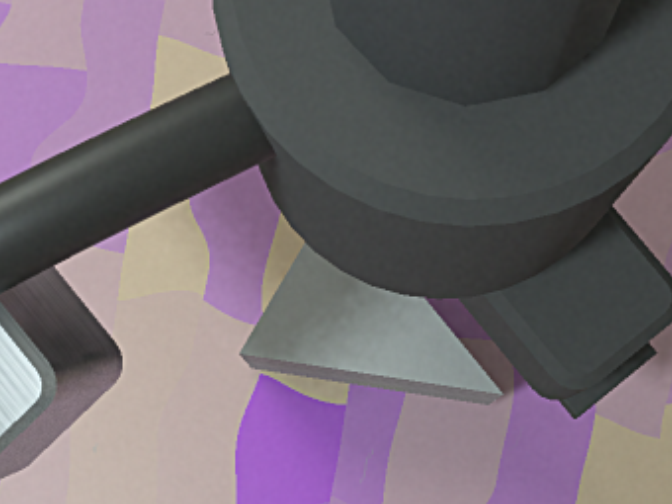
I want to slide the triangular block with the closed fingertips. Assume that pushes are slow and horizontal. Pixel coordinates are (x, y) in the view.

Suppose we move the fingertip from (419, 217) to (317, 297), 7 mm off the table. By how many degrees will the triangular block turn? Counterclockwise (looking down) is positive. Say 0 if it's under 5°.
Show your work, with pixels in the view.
In the view, it goes mostly left.
The center of mass is at (359, 322). Projected to the push's height, it's at (359, 327).
The push's line passes above the center of mass.
Pushing left, above the center of mass, turns it counterclockwise.
Answer: 32
